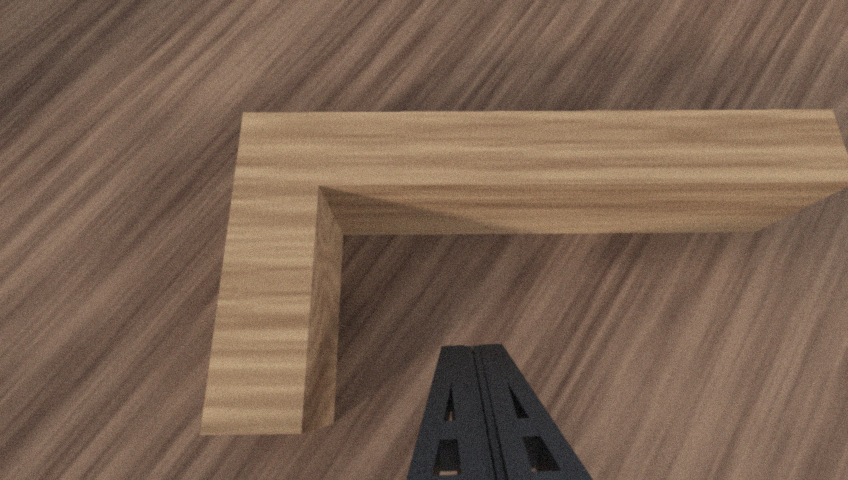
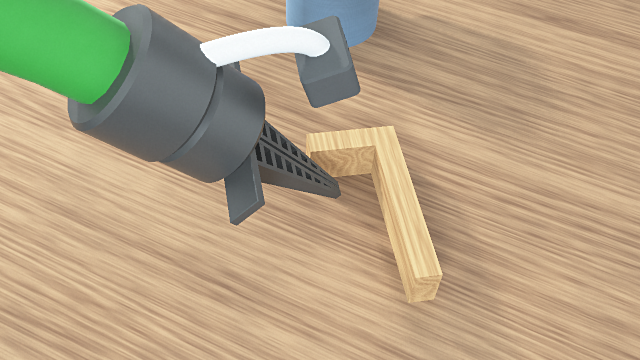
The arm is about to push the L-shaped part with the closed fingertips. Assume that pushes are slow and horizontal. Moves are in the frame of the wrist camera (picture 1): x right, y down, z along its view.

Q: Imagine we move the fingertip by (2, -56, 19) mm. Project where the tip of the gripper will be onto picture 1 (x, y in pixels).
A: (472, 101)

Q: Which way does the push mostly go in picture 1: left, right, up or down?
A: up

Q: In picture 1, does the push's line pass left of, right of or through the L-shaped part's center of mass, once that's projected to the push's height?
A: Through it

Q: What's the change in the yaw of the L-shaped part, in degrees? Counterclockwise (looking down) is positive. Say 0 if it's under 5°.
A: 0

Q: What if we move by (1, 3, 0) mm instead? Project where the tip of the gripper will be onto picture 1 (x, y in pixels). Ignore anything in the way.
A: (478, 372)

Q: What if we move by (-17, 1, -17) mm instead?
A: (377, 387)
